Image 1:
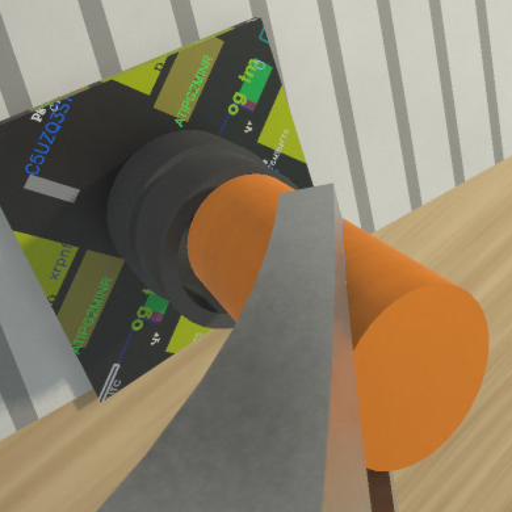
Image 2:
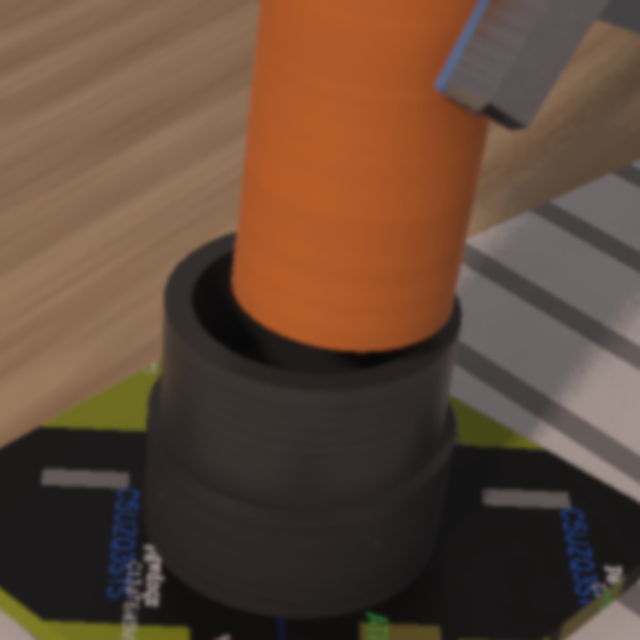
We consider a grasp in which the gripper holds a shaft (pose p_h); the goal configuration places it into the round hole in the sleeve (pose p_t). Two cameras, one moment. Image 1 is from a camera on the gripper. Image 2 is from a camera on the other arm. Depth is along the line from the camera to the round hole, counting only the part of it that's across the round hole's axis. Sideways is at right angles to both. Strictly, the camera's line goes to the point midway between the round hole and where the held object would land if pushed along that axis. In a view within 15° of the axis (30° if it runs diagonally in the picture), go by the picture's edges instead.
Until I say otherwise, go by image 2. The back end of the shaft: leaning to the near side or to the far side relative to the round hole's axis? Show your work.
Leading end at x=342, y=289
30 mm back along its center line: x=374, y=80
If it were straight, that would be at x=366, y=83
The difference has a component of 4.1 px to the far side
At about 3.69 px/mm, that's 4.1 / 3.69 = 1.1 mm
Its back end leans asin(1.1 / 30) = 2° that way, so its leading end points to the near side
Answer: far side

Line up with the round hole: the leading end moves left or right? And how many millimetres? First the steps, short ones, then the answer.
Leading end at x=342, y=289, round hole at x=312, y=302
Gap along the axis ≈ 5.2 mm
Pushed straight in, it lands at x=338, y=321
Its miss has a component of 28.2 px right
Scale that way ≈ 7.1 px/mm
Offset = 28.2 / 7.1 = 4.0 mm
Answer: 4.0 mm left

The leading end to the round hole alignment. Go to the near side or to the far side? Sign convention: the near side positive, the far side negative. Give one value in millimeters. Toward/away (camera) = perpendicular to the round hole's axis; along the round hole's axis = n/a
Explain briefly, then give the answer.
Image 2: leading end at x=342, y=289, round hole at x=312, y=302
Image 1: leading end at x=247, y=234, round hole at x=242, y=248
Let g be the gap along the axis, d the offset away from image 2's camera, and s the offset to the right in image 2
s ≈ 4.0 mm
In image 2 it looks 2.1 mm out along the axis: 0.84 g + 0.54 d - 0.01 s = 2.1
In image 1 it looks -3.3 mm across the axis (down is positive): 0.98 d + 0.19 s = -3.3
Solving: g = 5.2 mm, d = -4.1 mm
Answer: -4.1
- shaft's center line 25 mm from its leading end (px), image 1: x=296, y=275
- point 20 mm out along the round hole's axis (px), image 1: x=281, y=278
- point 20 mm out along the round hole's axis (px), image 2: x=325, y=174
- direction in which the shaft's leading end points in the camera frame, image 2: [-0.06, 0.72, 0.69]
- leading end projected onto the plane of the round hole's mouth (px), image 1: x=237, y=227
